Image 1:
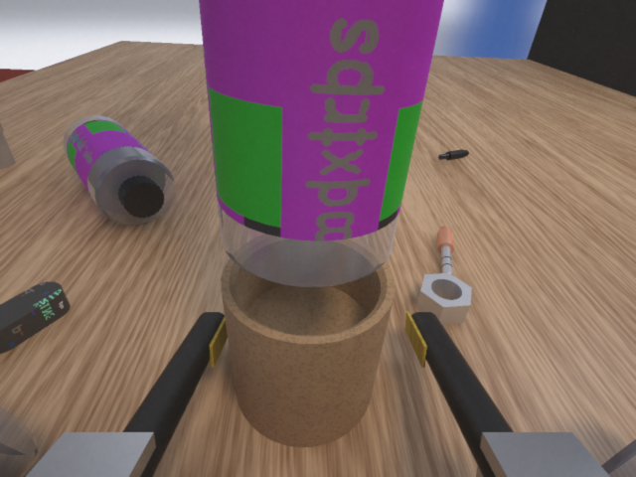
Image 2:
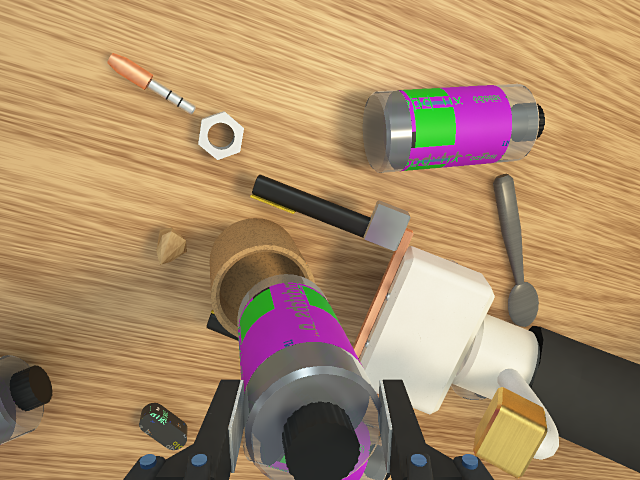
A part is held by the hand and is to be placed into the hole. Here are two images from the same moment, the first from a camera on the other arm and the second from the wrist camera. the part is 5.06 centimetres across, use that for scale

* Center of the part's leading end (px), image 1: (307,237)
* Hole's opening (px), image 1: (308,274)
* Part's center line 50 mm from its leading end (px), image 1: (318,53)
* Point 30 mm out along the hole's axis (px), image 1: (312,201)
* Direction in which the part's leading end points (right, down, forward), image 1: [-0.07, 0.84, 0.54]
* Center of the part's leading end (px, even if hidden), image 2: (283,316)
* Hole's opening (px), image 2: (264,295)
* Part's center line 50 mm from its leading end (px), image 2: (296,361)
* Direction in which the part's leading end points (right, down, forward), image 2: [-0.19, -0.26, 0.95]
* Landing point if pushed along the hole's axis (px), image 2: (278,300)
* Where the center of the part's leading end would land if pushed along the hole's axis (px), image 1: (305,291)
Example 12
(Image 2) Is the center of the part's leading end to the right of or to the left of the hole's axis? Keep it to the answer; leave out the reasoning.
Right
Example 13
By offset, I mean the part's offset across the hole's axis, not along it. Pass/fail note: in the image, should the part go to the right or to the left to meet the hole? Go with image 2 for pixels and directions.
To the left
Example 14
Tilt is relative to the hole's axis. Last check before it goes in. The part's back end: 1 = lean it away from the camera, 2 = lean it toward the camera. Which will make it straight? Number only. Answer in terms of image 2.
1
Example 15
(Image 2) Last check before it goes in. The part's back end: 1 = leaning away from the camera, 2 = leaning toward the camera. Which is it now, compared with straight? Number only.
2
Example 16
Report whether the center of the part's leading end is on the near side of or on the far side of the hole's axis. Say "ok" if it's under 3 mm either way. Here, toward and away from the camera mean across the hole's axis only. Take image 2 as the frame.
Far side
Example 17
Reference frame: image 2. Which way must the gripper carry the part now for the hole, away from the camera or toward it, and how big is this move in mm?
Toward the camera, 5.9 mm.
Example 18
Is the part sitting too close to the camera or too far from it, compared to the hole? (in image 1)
Too close
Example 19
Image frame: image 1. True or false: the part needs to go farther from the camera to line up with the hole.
True
